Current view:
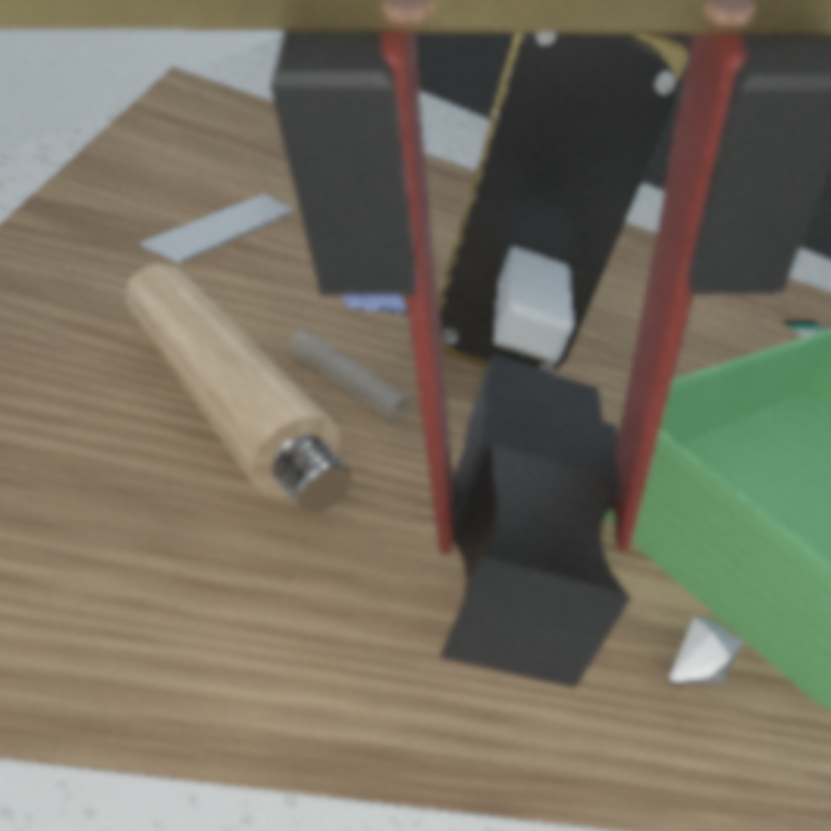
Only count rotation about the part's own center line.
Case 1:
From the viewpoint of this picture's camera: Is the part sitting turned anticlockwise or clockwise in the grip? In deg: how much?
clockwise, 19°
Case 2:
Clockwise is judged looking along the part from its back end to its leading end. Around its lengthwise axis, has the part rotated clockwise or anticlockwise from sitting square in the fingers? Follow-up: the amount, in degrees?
clockwise, 19°
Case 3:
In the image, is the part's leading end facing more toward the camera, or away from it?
away
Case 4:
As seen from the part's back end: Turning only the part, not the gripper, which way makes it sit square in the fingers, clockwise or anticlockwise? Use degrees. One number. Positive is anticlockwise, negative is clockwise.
+19
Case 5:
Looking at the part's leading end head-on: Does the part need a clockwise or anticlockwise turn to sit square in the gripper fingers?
clockwise
